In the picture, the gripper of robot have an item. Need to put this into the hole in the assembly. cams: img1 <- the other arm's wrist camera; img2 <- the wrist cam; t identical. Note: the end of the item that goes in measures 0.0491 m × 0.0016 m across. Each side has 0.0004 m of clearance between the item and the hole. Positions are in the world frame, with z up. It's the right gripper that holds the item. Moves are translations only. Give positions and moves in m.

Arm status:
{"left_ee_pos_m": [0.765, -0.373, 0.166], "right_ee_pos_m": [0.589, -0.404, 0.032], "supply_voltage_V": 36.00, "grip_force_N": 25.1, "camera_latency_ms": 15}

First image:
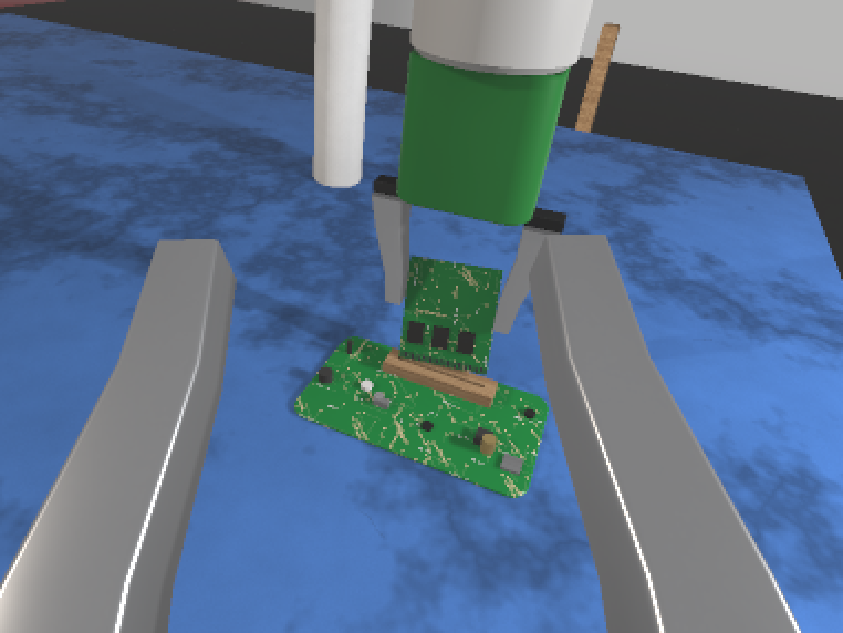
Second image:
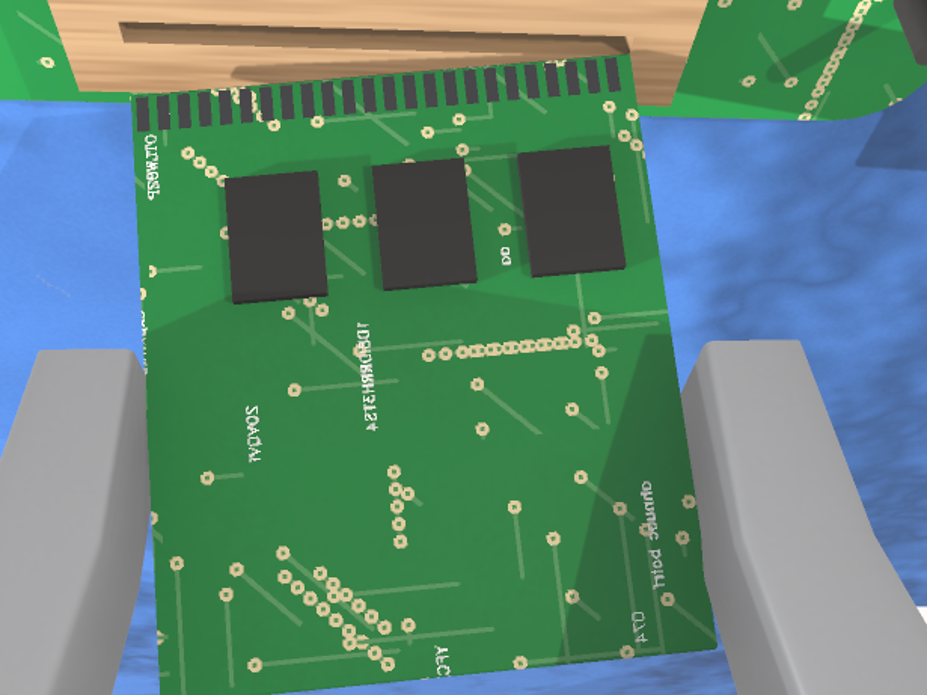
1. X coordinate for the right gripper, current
0.589 m
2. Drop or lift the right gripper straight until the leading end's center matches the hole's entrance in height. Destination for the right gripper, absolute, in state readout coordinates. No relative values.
[0.589, -0.404, 0.030]
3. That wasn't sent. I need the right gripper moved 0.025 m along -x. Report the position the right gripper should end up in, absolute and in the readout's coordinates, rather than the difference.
[0.564, -0.404, 0.032]
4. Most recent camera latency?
15 ms
